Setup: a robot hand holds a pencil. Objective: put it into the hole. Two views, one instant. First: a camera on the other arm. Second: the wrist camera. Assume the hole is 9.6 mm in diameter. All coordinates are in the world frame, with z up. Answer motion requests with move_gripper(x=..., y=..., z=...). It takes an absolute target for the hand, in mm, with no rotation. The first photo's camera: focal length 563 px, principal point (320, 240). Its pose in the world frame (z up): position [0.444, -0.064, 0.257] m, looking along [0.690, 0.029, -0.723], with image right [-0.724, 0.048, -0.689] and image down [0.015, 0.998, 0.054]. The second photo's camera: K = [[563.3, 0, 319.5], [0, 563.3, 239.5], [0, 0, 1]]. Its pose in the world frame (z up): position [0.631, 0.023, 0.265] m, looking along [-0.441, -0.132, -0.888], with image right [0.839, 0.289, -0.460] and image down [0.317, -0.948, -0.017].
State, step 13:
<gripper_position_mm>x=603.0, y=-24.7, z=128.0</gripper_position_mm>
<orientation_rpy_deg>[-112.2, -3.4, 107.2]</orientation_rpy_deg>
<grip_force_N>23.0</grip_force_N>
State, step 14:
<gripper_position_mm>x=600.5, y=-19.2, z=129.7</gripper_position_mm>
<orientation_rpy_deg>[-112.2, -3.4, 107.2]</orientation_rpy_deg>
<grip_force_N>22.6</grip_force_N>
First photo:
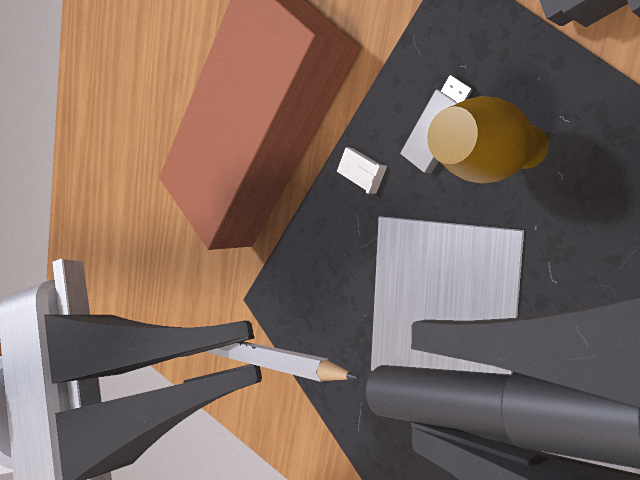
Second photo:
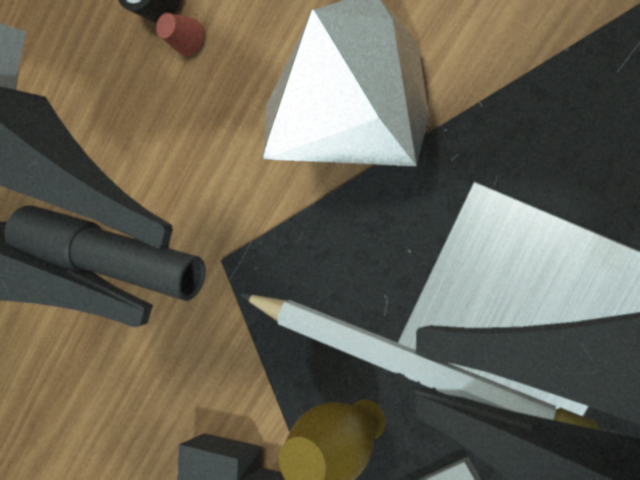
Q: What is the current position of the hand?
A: x=600.5, y=-19.2, z=129.7
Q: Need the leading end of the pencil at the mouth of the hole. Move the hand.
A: move_gripper(x=587.2, y=-19.2, z=135.3)
